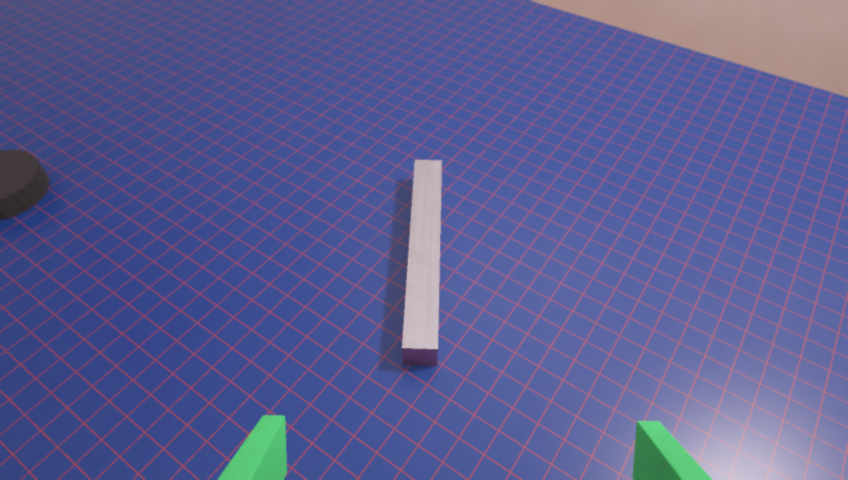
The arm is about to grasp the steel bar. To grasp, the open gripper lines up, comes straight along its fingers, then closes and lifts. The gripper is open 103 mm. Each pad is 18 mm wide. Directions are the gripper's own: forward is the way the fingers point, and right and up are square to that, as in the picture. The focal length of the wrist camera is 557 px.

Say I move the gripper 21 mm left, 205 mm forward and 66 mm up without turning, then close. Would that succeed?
Yes.

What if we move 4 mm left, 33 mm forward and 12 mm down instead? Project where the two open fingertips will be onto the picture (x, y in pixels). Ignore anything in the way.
(299, 427) and (588, 432)

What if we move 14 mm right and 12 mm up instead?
(333, 406) and (686, 411)

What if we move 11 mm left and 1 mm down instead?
(249, 448) and (596, 453)

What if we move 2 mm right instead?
(294, 445) and (642, 450)
